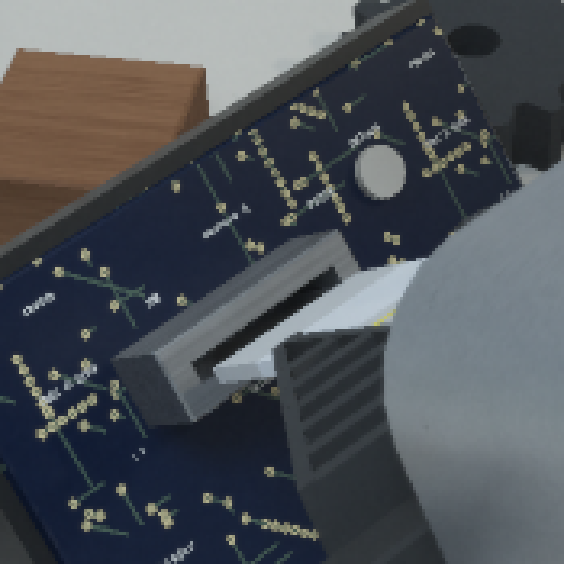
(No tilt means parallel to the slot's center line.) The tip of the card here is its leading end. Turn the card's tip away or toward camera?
toward
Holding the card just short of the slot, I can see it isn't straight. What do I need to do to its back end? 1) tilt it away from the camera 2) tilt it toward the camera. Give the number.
1
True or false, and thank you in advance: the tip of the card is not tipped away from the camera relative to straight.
False
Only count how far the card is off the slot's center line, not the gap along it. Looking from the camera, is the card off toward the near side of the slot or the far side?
Near side
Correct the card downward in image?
No
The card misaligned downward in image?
Yes
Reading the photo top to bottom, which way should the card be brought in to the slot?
Toward the top
